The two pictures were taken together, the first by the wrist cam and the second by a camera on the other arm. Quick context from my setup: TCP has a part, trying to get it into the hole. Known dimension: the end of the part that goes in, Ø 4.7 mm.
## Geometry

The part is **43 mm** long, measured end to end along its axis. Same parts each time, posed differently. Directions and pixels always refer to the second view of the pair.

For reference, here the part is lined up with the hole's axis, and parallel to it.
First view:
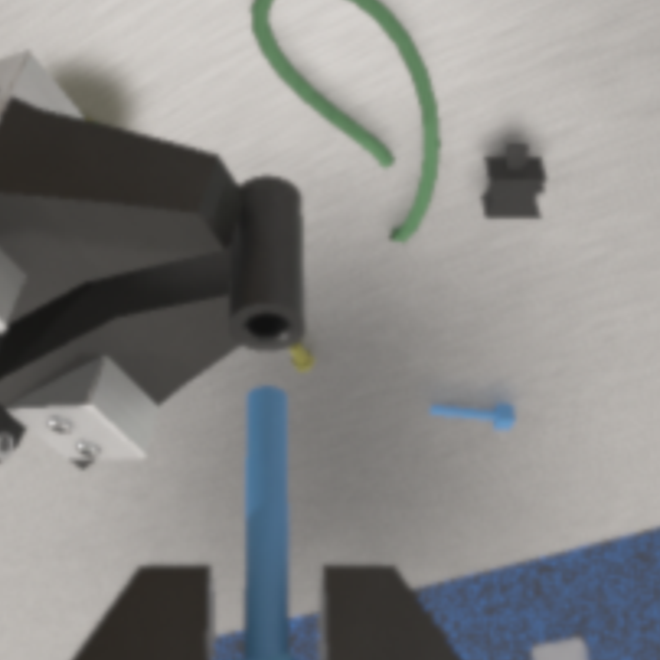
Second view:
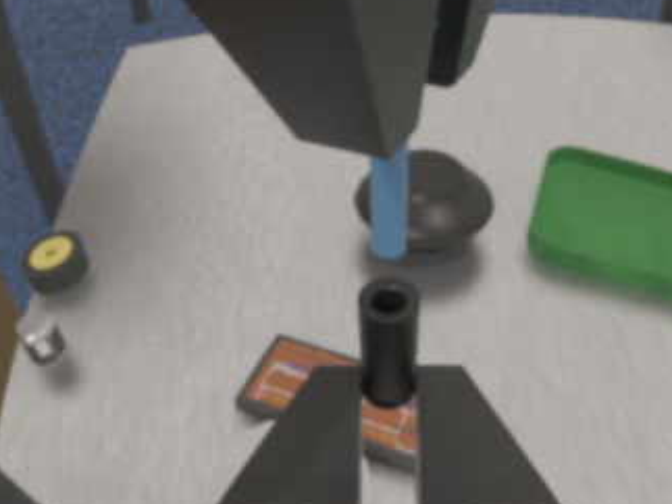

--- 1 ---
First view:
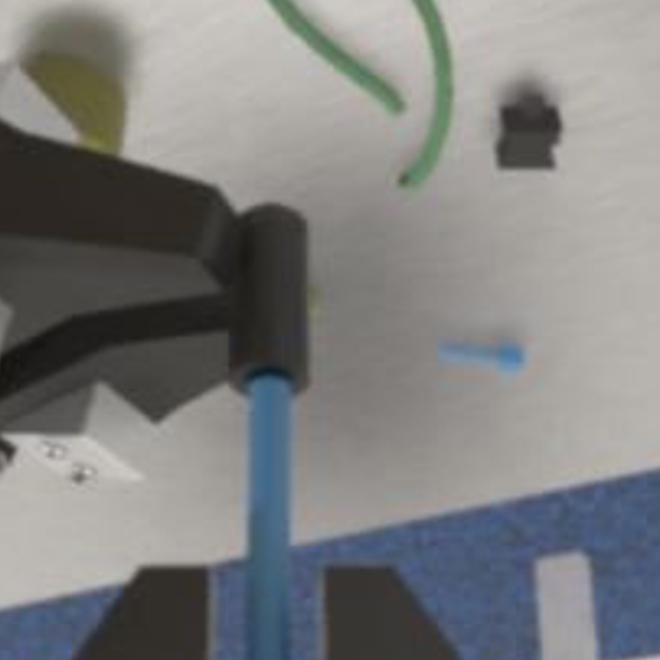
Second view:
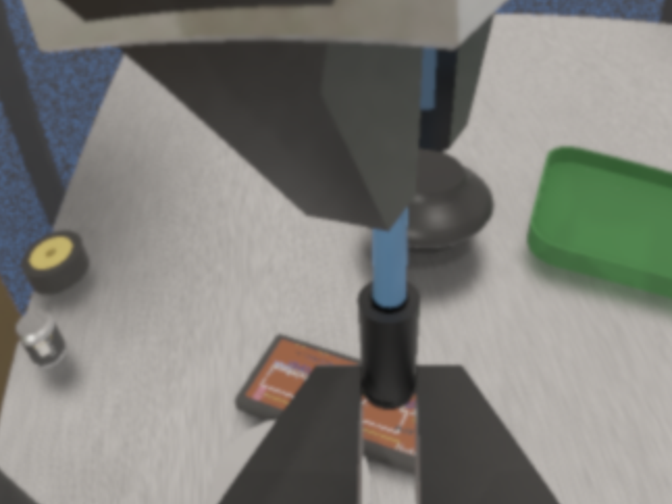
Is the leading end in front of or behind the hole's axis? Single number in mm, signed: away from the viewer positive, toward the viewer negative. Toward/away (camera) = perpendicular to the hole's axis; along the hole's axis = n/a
0.1
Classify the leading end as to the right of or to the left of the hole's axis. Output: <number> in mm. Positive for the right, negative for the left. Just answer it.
0.1
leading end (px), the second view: (389, 295)

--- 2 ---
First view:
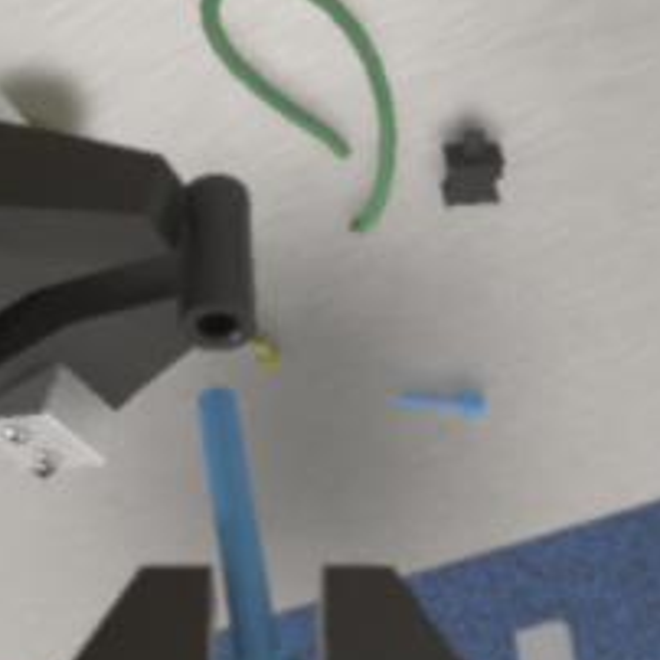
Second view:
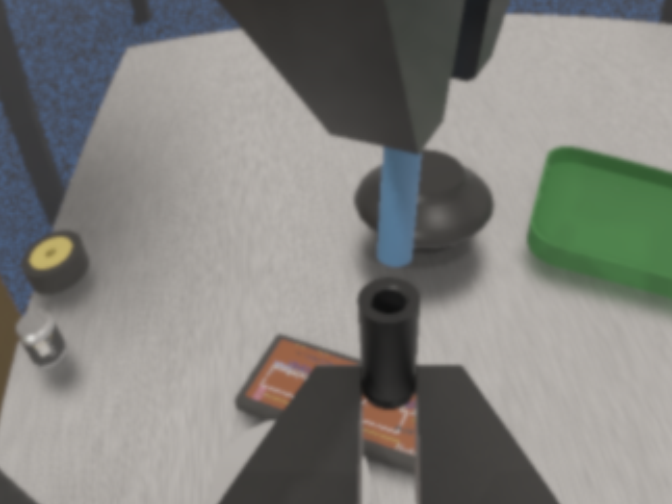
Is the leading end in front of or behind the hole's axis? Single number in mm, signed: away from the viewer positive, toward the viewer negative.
-0.9
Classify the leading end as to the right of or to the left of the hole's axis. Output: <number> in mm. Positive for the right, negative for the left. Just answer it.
0.8
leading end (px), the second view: (394, 256)

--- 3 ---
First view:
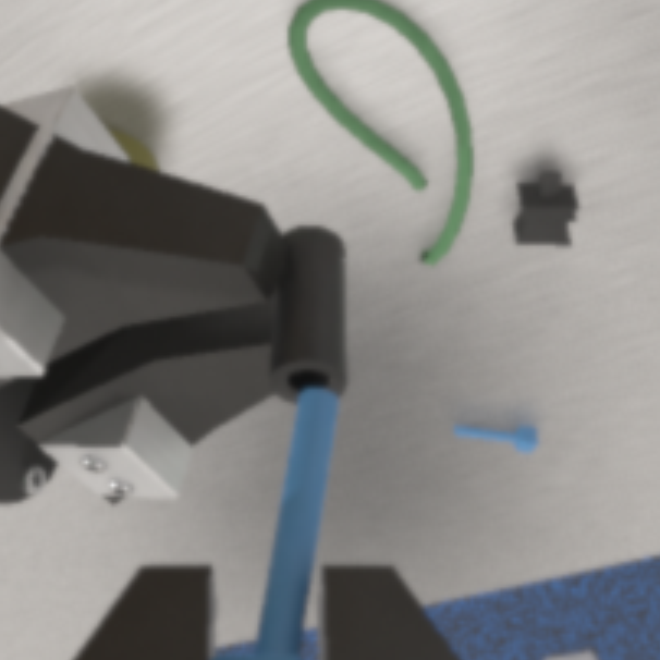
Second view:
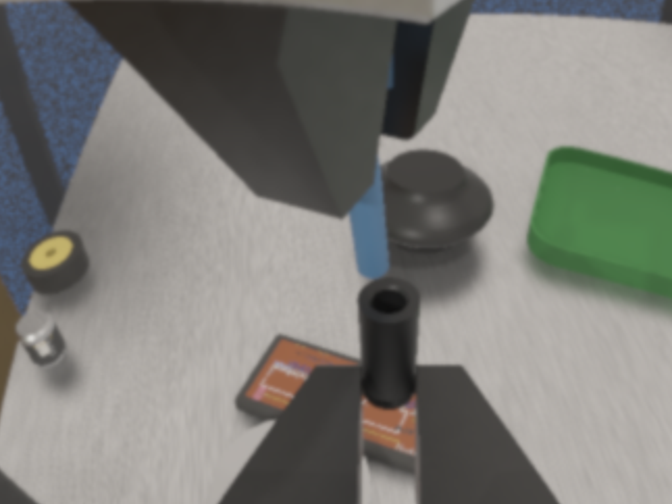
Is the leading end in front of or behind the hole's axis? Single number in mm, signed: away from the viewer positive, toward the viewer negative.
2.5
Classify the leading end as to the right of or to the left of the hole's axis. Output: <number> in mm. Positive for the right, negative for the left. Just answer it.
-2.3
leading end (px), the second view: (372, 266)

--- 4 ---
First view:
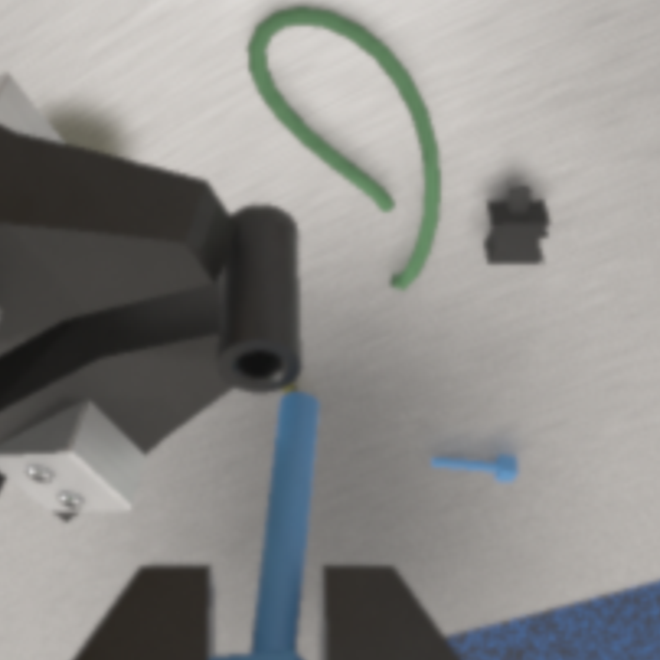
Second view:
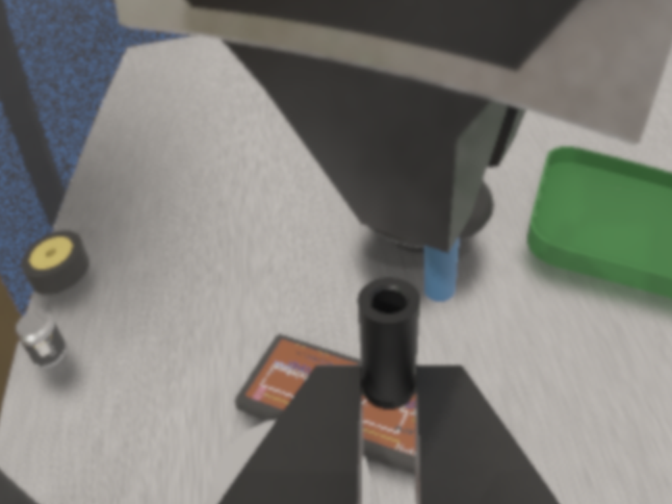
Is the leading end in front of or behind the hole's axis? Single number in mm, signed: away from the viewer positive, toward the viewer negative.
2.1
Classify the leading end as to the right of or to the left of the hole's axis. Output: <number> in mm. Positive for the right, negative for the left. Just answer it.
7.6
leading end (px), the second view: (439, 289)
